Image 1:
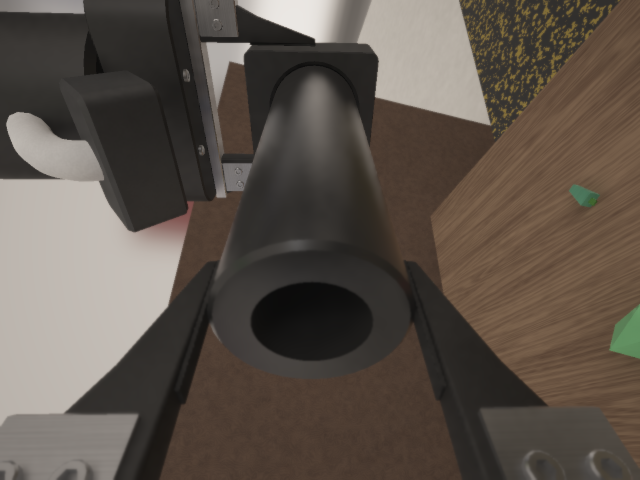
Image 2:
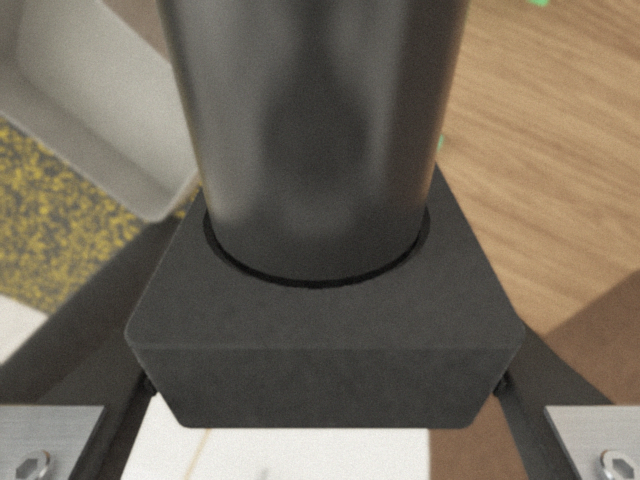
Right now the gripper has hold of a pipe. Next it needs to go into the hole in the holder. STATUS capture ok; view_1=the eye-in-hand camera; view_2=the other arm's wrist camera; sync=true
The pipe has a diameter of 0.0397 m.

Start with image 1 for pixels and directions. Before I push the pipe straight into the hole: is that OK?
Yes. It's lined up and straight, so guide it straight in.
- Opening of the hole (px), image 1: (314, 111)
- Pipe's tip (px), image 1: (314, 111)
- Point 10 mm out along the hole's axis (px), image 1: (314, 118)
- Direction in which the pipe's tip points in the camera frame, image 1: [-0.02, -0.62, 0.78]
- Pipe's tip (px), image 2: (317, 206)
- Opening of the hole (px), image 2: (317, 207)
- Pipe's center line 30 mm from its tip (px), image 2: (314, 26)
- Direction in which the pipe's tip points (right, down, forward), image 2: [0.00, 0.76, 0.65]
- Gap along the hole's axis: 0.2 mm
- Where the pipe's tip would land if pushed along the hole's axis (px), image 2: (317, 207)
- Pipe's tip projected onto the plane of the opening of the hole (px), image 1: (314, 111)
